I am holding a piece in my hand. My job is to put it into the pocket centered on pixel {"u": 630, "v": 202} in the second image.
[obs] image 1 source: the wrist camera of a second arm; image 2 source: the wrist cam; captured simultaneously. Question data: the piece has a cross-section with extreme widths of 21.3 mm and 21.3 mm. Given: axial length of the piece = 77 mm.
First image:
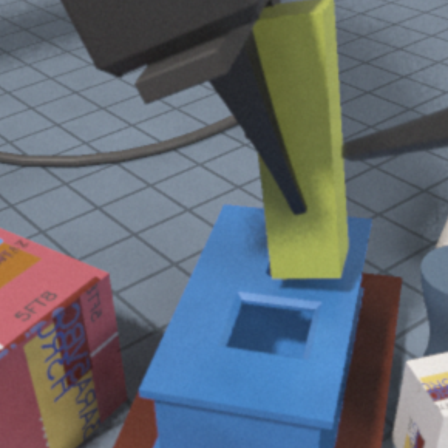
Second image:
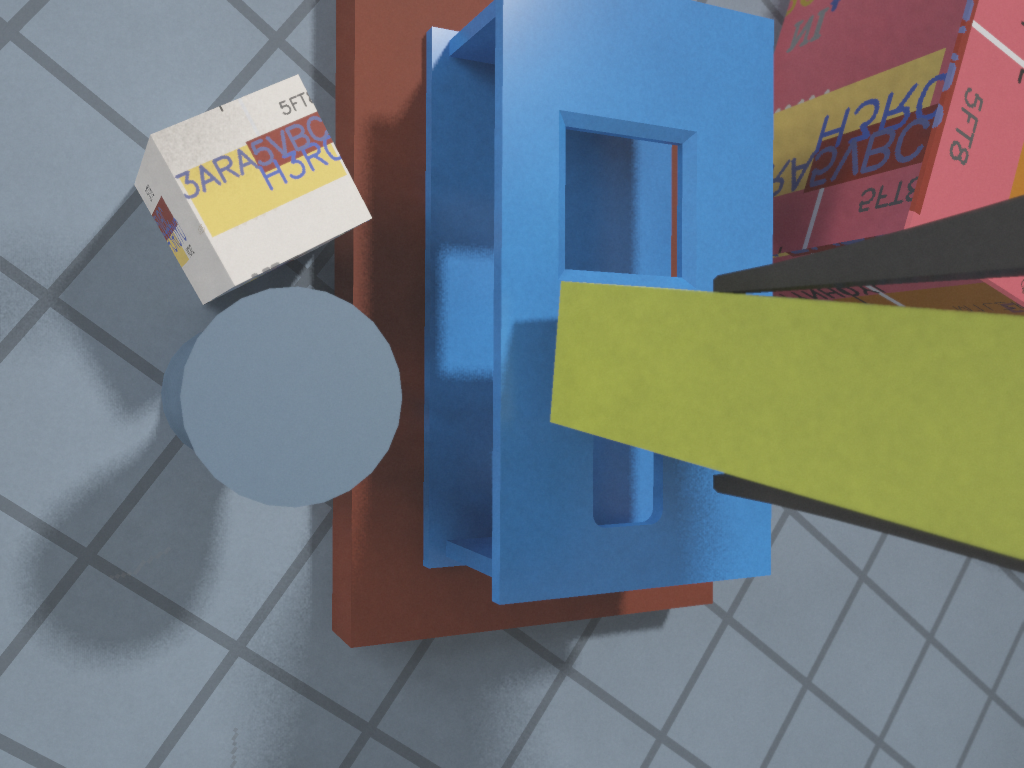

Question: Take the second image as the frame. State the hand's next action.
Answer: Tilt the piece's rear end 10° toward the top of the picture and 7° toward the viewer, pivoting on its leading end. Move the piece 23.1 mm toward the top of the picture and 13.3 mm away from the viewer. Then push it straight in.
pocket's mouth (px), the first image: (271, 324)
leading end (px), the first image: (311, 263)
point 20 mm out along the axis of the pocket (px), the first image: (272, 271)
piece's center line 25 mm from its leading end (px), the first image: (304, 189)
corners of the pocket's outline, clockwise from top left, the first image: (242, 296), (315, 305), (302, 354), (225, 343)
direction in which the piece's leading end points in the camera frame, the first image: [0.17, 0.85, 0.51]
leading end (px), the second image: (608, 352)
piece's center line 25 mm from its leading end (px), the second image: (729, 373)
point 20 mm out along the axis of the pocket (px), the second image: (705, 178)
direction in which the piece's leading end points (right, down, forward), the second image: [-0.56, -0.14, 0.81]
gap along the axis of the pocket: 6.1 mm
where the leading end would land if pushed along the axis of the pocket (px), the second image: (588, 353)
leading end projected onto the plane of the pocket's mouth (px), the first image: (310, 278)
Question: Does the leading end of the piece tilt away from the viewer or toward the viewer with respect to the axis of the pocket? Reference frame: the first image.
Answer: toward
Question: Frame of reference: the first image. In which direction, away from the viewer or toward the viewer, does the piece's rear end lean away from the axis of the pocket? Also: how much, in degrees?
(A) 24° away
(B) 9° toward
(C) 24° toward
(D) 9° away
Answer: D
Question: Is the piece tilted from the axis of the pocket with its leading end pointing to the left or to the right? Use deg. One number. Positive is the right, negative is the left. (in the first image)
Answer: +7
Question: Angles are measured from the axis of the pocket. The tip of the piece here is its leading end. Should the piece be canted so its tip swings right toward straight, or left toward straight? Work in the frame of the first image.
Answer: Left
